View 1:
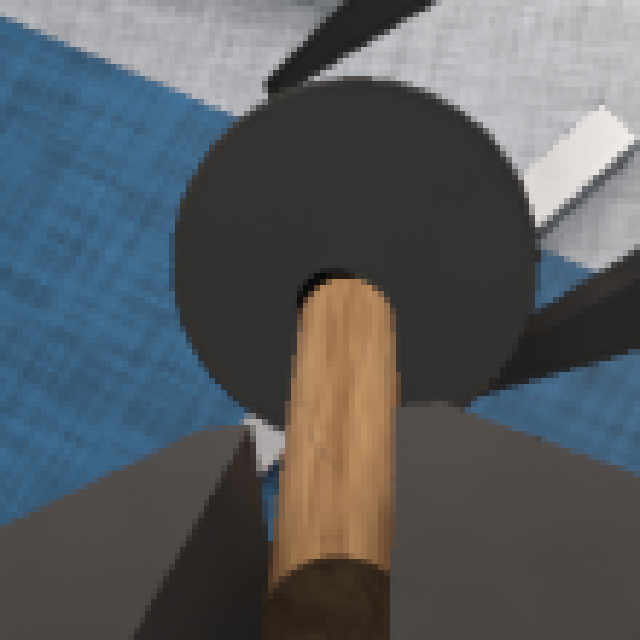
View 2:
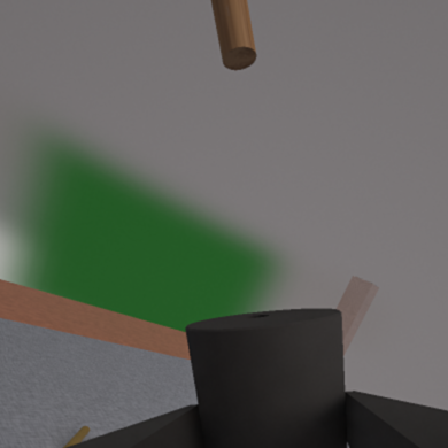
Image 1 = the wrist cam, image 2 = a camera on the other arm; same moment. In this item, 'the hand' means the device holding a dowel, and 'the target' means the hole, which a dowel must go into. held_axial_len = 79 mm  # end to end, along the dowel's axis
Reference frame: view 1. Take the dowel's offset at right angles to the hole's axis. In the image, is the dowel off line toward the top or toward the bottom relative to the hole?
Toward the top
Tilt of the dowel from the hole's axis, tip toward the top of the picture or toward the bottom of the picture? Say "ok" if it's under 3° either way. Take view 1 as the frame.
Up
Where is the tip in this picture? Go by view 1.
(346, 324)
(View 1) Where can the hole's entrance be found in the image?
(333, 307)
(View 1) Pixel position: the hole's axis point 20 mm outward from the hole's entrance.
(337, 322)
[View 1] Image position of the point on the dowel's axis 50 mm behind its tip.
(342, 481)
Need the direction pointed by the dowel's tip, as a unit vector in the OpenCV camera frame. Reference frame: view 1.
[0.01, -0.29, 0.96]
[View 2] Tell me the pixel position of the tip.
(239, 59)
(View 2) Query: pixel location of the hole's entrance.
(254, 316)
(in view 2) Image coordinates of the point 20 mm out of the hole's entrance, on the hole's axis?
(246, 250)
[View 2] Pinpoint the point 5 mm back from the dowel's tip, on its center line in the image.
(235, 37)
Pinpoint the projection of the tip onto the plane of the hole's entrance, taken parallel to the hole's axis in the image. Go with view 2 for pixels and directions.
(266, 316)
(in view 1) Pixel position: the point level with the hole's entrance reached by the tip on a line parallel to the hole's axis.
(329, 274)
